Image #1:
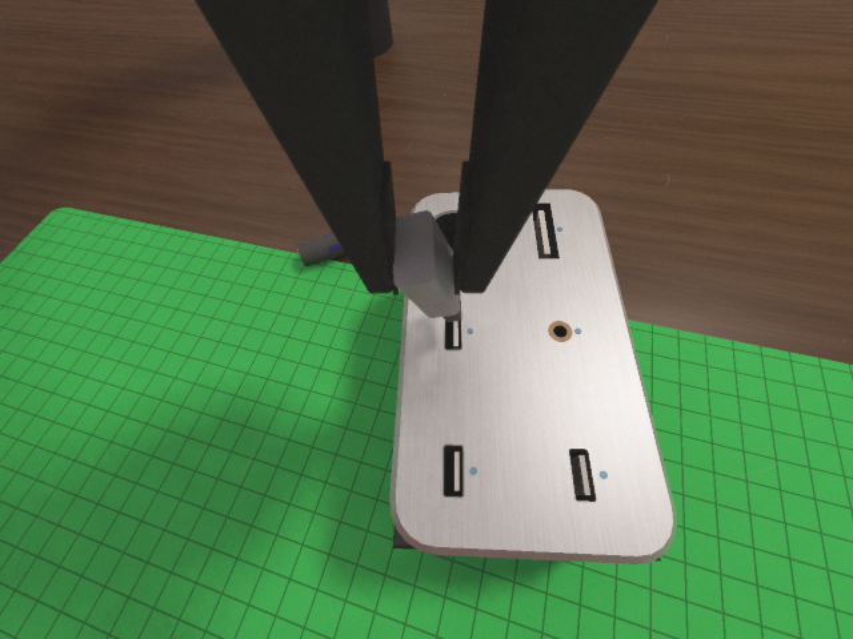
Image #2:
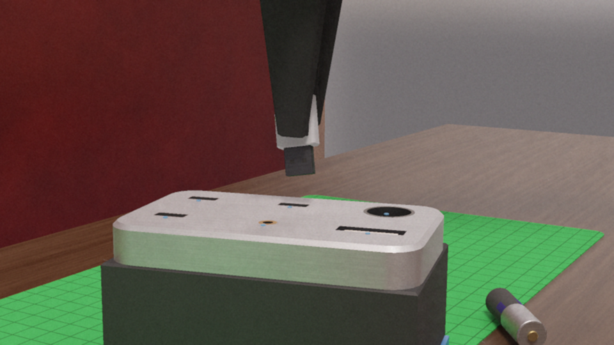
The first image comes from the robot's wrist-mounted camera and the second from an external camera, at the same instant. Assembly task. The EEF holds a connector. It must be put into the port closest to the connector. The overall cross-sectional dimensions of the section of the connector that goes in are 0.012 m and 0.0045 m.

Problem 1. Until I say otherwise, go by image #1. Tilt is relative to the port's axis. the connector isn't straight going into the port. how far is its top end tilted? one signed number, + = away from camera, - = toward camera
-9°

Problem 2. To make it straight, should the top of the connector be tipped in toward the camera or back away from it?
It should be tipped 9 degrees back away from the camera.

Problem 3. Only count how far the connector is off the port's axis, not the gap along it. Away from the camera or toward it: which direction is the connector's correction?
Toward the camera.

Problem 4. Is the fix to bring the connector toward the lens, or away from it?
Toward the lens, 3 mm.

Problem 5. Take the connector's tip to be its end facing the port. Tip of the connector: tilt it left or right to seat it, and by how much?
Left by 14°

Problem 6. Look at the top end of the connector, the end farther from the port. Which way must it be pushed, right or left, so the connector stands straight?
Right

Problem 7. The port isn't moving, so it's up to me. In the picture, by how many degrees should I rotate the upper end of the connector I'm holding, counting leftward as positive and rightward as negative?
-14°
